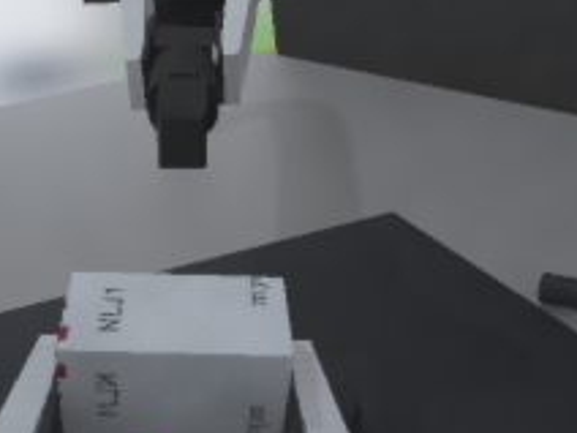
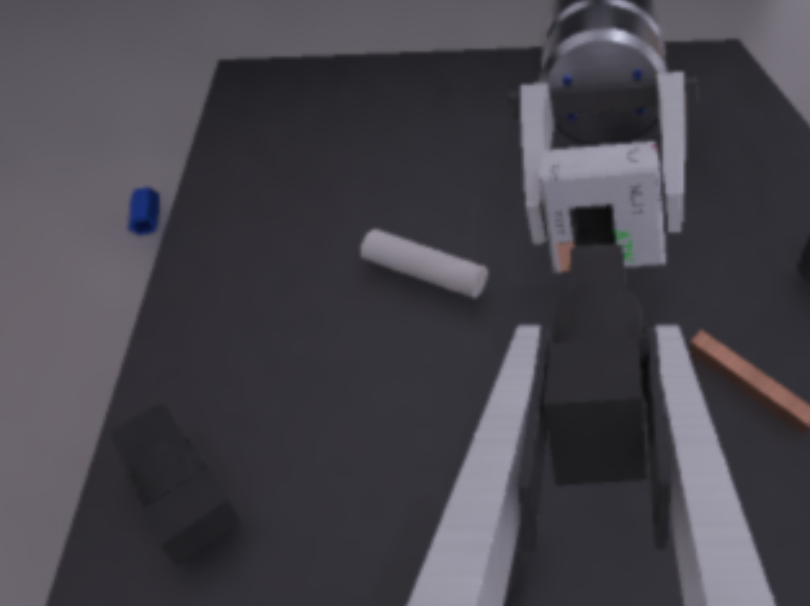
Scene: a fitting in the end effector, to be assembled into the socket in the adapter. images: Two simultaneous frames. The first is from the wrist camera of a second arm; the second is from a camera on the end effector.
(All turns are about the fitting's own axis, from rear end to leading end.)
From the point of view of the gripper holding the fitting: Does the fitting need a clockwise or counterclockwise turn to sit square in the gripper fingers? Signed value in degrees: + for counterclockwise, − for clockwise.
-4.2
